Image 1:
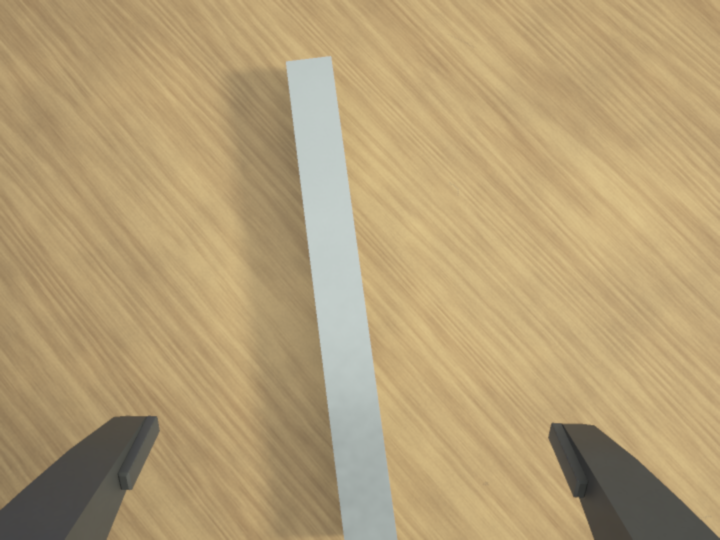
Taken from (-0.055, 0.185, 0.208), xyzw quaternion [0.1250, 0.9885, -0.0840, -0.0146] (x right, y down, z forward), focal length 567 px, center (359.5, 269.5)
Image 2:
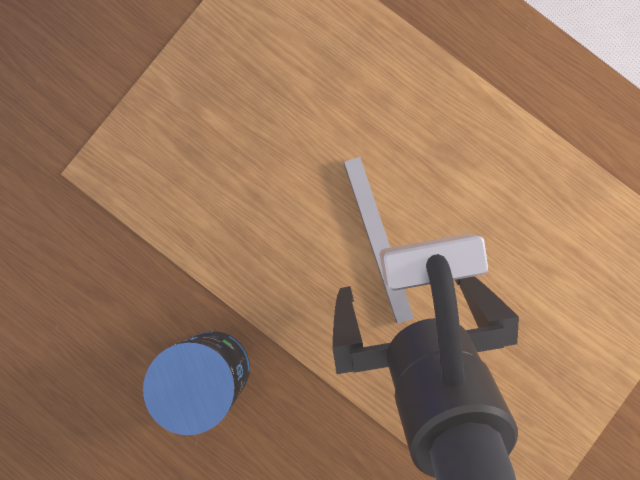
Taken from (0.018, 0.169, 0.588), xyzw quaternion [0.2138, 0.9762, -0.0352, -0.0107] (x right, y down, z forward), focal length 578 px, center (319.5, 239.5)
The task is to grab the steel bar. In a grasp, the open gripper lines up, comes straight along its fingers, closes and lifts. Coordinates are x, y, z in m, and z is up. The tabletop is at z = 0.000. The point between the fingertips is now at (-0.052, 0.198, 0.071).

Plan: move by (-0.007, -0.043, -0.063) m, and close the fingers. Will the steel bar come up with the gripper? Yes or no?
Yes
